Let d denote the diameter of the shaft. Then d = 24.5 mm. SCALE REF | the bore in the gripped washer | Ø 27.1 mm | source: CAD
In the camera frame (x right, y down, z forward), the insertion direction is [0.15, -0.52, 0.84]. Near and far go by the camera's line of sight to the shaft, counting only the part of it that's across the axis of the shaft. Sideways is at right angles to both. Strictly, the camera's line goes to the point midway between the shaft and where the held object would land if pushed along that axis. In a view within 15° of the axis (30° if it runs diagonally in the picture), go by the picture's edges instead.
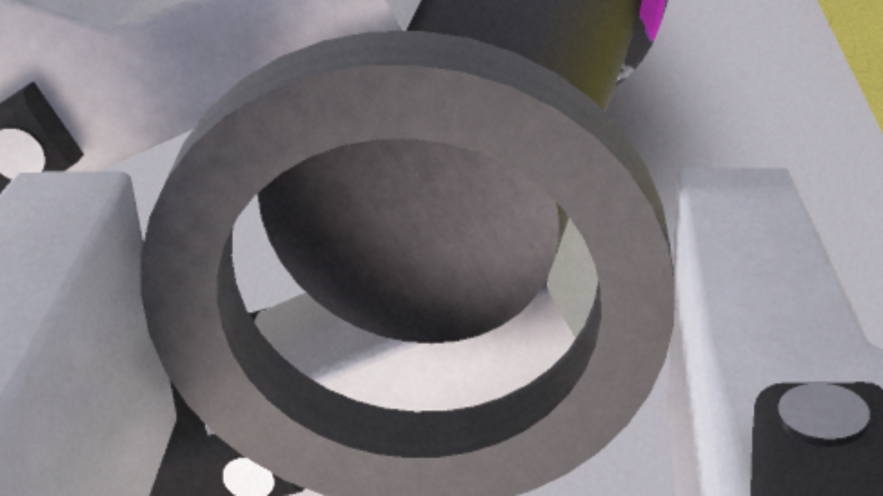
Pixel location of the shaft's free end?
[406, 214]
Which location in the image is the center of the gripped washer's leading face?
[416, 266]
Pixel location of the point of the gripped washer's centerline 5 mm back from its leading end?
[411, 303]
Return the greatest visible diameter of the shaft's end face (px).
312 px
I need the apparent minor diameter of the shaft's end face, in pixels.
259 px
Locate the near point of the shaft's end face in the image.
[469, 92]
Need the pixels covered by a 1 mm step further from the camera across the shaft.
10.6
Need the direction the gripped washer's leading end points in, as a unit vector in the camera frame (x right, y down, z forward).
[-0.02, -0.55, 0.84]
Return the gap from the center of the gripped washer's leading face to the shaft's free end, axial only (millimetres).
8.0 mm
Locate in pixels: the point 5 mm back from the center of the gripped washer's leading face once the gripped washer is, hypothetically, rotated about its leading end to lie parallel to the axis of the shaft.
[399, 301]
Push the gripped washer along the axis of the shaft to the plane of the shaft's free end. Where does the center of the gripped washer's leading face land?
[442, 214]
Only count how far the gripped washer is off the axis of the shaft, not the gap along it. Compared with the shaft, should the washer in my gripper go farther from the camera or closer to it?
It should go farther from the camera.
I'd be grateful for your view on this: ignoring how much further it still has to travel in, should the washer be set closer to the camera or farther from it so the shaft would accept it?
farther
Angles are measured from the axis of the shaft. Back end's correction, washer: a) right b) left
b
